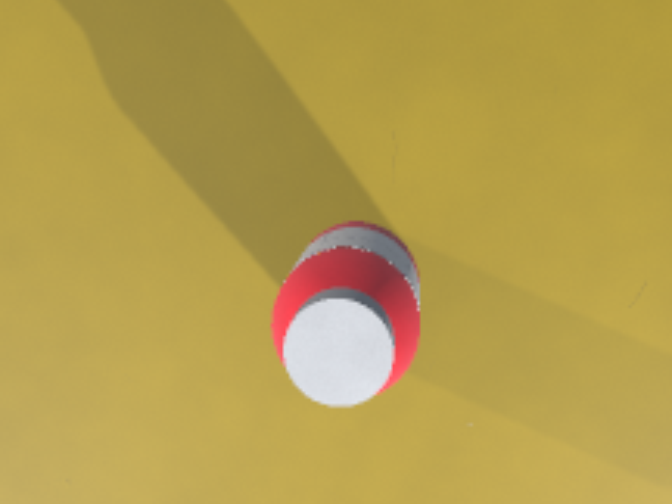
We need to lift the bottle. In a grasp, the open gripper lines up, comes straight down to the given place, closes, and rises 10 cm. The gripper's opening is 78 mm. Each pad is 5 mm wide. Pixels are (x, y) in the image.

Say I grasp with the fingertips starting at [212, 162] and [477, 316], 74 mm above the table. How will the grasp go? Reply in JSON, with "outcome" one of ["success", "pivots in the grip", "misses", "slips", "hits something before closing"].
{"outcome": "misses"}
